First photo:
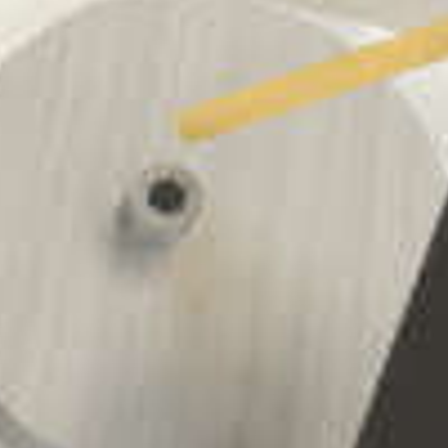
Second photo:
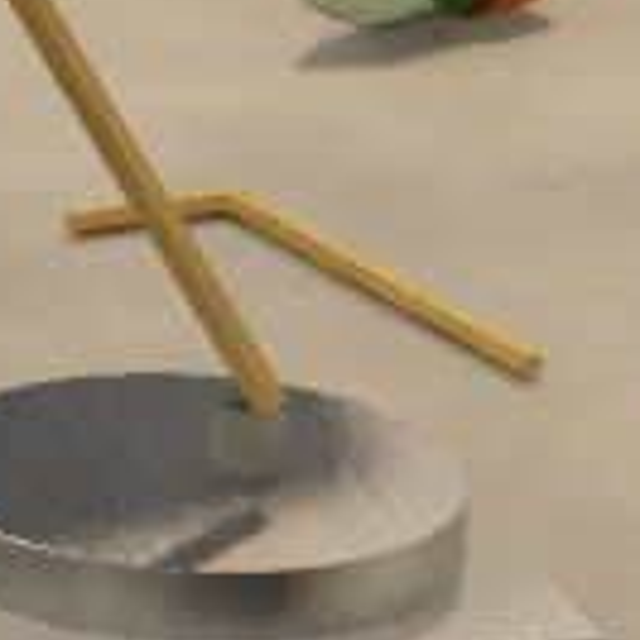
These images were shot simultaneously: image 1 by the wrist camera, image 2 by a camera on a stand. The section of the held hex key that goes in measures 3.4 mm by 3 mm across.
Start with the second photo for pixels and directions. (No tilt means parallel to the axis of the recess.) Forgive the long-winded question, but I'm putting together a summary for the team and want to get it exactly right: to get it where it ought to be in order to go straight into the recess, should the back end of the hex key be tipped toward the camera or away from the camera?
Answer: Away
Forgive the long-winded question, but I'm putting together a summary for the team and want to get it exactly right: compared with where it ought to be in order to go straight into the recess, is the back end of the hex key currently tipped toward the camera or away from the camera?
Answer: Toward
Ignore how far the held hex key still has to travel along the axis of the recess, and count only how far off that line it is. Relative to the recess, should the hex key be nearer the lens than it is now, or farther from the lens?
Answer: Farther
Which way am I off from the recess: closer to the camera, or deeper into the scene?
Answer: Closer to the camera.
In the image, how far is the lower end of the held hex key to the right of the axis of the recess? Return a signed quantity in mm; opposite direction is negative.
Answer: 1.6
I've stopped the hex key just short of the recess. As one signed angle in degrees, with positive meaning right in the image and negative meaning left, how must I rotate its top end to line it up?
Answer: 30°
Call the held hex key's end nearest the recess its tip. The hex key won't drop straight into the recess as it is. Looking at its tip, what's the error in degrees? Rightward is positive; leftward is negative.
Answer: +30°
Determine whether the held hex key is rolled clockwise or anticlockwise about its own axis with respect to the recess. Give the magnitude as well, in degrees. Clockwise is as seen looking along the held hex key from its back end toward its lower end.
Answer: Can't tell exactly from this view: somewhere between 6 deg clockwise and 22 deg anticlockwise. I'd look again from closer, or from another side.
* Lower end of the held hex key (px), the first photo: (187, 127)
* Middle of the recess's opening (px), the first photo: (167, 196)
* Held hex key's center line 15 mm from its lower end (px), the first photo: (318, 82)
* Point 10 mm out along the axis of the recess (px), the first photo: (196, 149)
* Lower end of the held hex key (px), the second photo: (270, 405)
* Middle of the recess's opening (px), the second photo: (251, 405)
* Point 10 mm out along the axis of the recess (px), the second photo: (257, 293)
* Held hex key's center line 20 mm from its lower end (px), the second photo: (158, 216)
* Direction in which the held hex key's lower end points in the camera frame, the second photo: [0.41, 0.69, 0.60]
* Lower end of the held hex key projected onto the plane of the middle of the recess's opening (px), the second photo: (269, 429)
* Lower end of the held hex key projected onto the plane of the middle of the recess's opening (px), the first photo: (181, 137)
